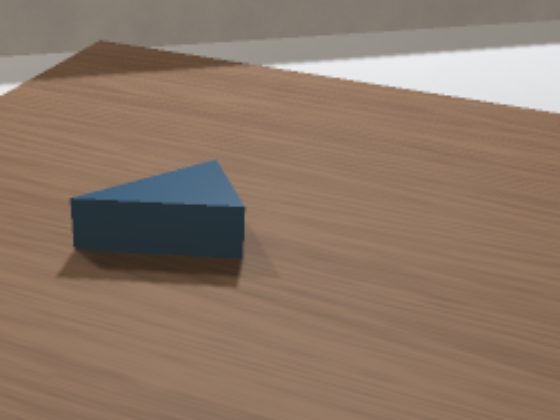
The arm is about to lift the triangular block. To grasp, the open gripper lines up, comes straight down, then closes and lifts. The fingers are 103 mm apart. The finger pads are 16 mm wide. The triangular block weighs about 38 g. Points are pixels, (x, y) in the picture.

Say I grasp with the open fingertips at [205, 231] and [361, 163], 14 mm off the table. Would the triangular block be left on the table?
Yes
